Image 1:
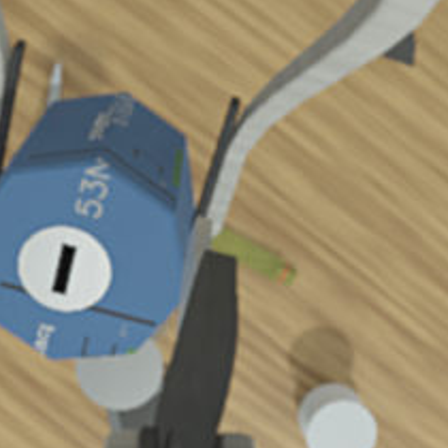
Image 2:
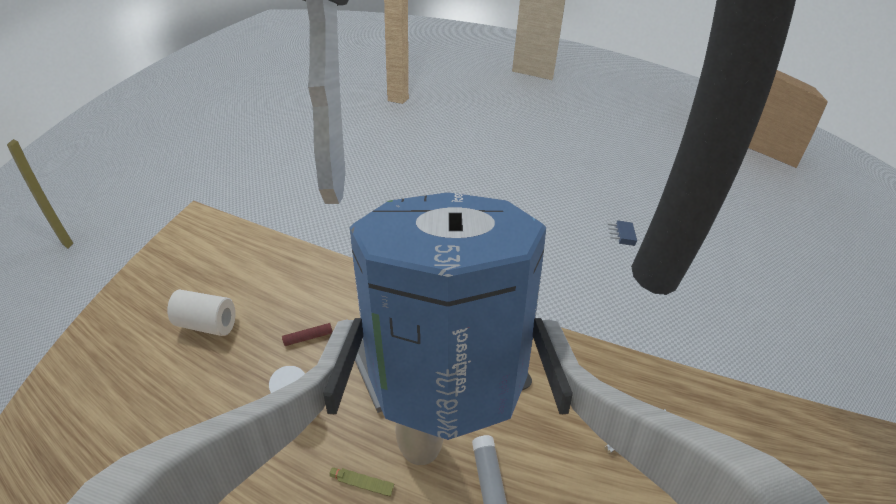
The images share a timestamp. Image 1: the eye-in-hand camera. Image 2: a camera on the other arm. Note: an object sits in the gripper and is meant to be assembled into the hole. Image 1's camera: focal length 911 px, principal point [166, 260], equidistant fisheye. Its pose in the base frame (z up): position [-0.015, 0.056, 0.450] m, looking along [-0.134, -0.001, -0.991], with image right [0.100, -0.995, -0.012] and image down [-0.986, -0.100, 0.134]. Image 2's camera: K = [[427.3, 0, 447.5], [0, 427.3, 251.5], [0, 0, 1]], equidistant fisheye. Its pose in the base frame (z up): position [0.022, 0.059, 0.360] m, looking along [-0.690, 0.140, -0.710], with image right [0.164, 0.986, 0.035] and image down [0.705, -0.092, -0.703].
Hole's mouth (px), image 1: [64, 269]
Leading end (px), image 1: [199, 232]
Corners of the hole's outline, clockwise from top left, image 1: [61, 241], [78, 246], [66, 296], [50, 292]
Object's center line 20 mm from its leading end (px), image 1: [194, 300]
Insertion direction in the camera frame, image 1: [0.06, -0.44, 0.90]
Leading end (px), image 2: [334, 200]
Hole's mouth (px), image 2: [455, 221]
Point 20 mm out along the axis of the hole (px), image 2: [456, 114]
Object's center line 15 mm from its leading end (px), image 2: [325, 97]
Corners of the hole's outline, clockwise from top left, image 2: [448, 212], [461, 212], [463, 231], [448, 231]
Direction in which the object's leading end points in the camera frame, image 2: [0.00, 0.89, 0.45]
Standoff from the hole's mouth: 10 mm
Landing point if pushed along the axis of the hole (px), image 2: [341, 264]
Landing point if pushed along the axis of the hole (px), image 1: [201, 203]
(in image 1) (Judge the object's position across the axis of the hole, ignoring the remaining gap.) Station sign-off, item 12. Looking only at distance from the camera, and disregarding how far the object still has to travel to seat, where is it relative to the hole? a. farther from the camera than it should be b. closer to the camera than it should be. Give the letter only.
b
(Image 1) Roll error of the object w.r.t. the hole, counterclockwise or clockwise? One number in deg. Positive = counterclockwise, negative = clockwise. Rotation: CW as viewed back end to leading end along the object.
+1
